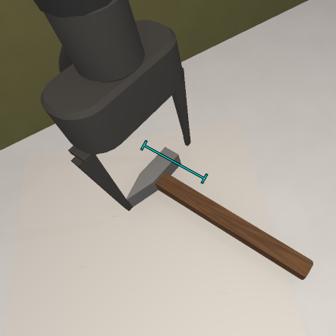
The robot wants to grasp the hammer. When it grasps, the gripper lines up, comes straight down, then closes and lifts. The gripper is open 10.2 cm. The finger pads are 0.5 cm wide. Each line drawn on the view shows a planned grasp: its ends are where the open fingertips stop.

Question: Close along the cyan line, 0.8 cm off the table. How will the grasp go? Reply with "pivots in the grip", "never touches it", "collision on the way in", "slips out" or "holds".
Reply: holds
